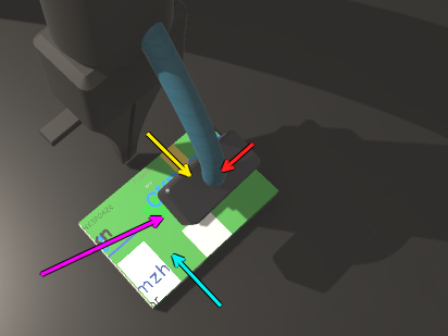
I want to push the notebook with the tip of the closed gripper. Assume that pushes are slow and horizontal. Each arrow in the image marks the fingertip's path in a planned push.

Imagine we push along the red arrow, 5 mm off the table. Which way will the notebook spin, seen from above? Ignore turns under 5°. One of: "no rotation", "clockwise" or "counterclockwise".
no rotation
